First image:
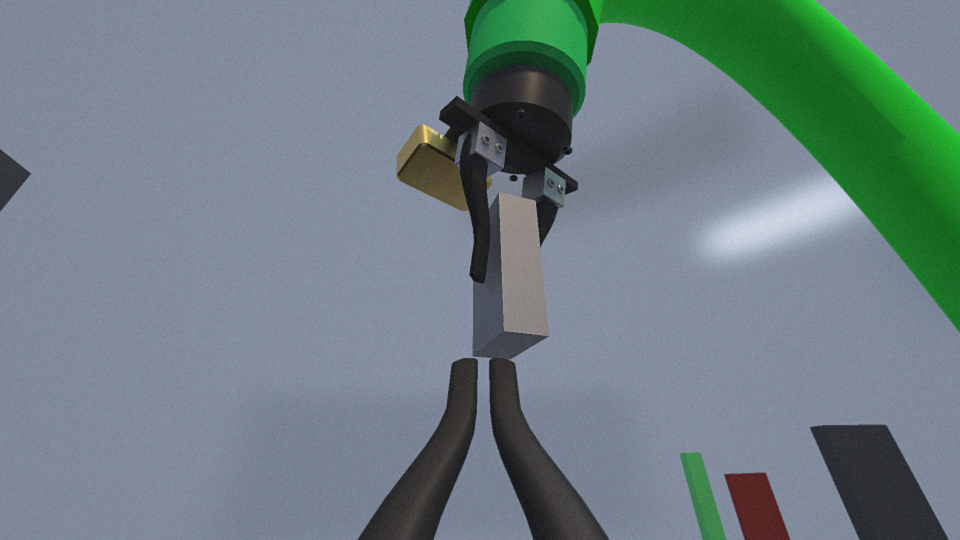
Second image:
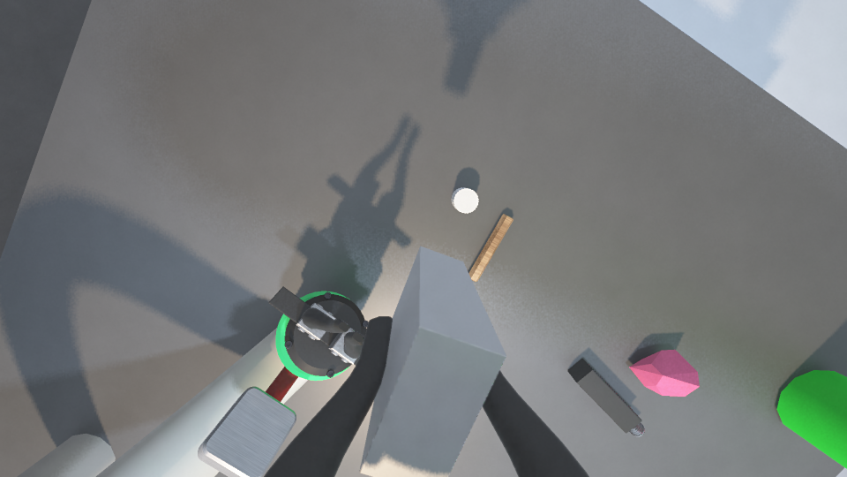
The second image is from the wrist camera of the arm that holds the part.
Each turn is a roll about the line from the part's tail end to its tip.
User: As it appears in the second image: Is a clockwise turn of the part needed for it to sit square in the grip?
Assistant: No
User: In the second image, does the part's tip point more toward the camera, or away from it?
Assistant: Away
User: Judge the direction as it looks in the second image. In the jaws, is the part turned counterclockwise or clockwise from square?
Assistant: Clockwise
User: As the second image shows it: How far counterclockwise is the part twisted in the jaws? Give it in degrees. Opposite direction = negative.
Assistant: -21
